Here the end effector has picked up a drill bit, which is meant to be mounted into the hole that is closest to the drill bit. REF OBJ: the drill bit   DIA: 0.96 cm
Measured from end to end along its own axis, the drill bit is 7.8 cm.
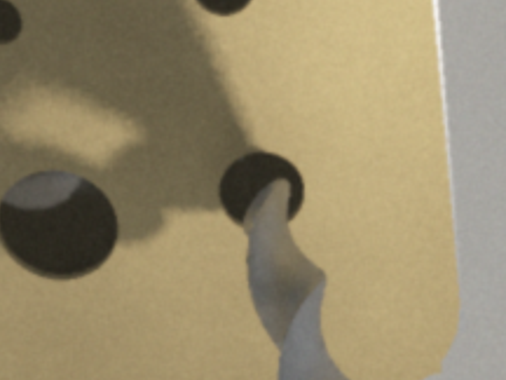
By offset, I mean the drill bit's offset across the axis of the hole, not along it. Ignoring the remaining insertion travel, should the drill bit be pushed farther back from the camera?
Yes.
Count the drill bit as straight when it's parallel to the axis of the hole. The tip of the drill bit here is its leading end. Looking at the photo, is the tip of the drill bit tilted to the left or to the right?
To the left.
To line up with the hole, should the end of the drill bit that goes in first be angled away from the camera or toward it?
away
